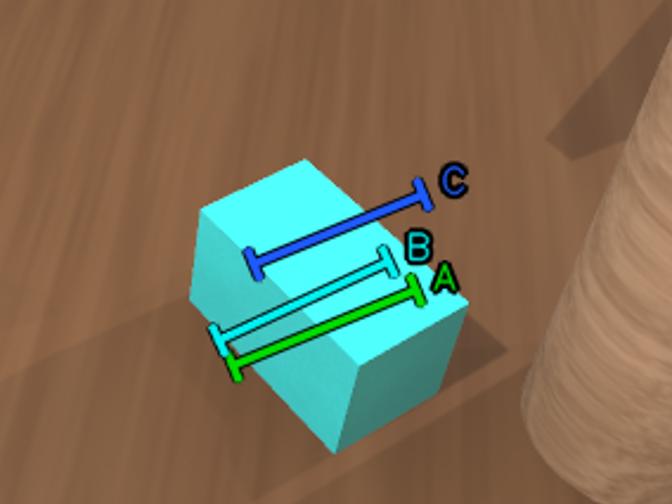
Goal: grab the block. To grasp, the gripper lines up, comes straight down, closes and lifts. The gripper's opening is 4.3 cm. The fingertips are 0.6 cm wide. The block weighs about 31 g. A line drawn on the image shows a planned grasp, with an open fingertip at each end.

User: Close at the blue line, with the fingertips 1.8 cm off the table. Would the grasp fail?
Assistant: Yes.
